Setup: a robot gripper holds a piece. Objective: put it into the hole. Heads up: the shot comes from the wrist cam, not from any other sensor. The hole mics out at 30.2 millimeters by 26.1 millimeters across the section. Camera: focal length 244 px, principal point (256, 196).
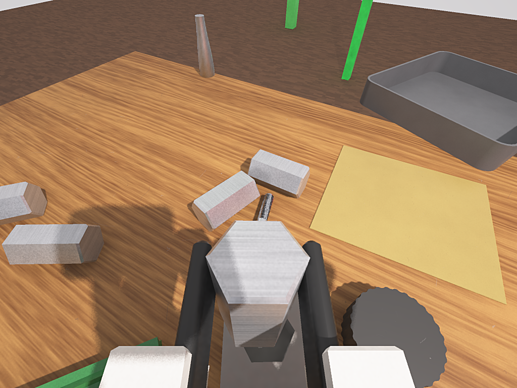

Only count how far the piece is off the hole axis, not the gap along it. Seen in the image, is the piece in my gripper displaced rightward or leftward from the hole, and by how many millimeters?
Leftward, 6 mm
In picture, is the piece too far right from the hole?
No
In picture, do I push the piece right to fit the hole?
Yes
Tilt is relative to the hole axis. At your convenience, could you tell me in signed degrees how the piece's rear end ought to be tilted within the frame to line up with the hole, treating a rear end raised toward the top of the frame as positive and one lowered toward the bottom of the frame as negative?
-3°
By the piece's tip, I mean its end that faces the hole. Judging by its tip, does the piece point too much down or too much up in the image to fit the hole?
down
